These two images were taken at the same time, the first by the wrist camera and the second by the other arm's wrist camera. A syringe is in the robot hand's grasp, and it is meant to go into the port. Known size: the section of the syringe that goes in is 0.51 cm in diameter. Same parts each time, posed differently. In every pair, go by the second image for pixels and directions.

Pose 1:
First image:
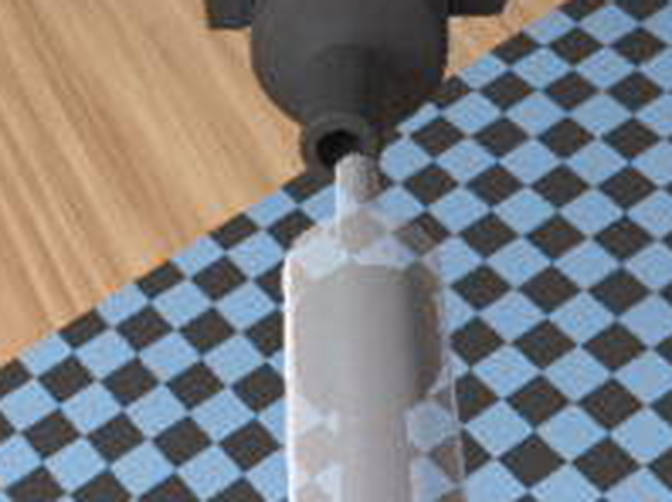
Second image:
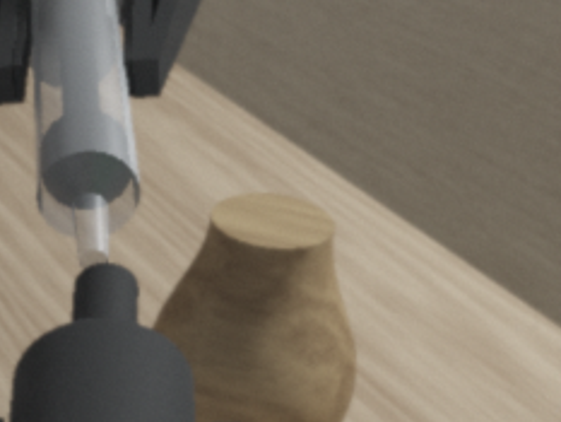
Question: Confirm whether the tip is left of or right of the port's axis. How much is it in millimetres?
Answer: 1.8 mm left

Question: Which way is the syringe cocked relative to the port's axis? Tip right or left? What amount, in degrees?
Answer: 4 degrees right

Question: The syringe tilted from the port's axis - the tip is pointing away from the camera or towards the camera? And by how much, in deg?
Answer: 3 degrees towards

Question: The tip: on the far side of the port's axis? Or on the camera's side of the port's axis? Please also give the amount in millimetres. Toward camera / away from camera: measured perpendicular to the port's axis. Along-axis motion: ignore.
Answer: 0.5 mm to the camera's side

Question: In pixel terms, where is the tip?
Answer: [93, 261]

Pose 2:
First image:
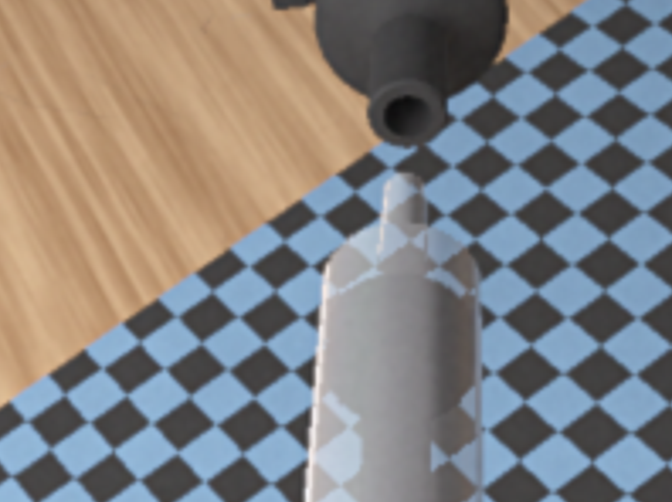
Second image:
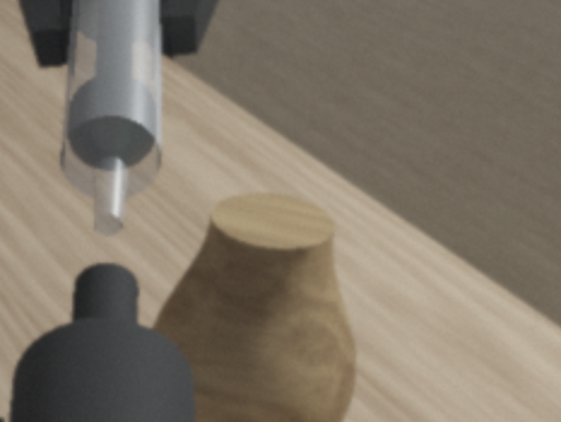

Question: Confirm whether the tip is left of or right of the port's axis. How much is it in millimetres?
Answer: 0.0 mm

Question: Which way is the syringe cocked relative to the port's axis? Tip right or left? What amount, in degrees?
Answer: 0 degrees

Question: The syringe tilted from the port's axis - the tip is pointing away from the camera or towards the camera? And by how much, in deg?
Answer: 0 degrees

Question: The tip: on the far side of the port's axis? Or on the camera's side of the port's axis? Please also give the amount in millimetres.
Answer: 0.0 mm

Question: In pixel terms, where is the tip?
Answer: [108, 224]

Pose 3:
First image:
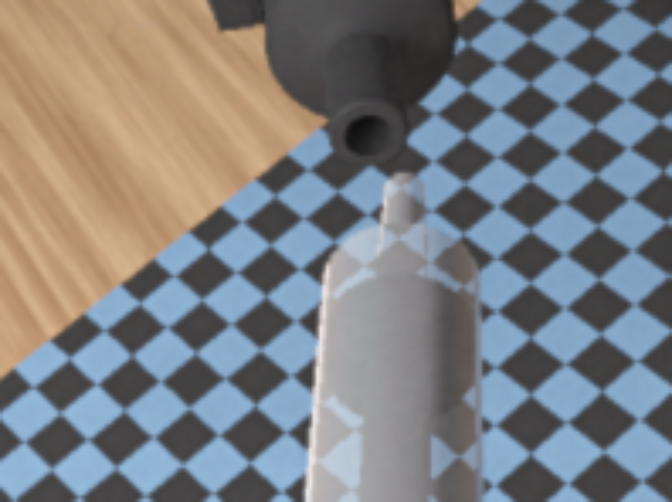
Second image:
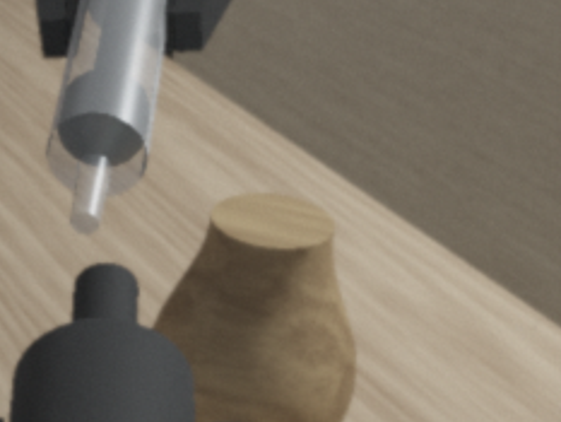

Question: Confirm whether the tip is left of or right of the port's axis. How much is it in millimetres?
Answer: 3.4 mm left

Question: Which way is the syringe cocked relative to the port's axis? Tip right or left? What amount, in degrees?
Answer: 5 degrees left

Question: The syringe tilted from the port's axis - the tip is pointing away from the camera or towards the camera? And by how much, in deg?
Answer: 1 degree away

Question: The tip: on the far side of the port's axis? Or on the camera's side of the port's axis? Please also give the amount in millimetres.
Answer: 1.2 mm to the camera's side

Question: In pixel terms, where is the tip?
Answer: [84, 223]
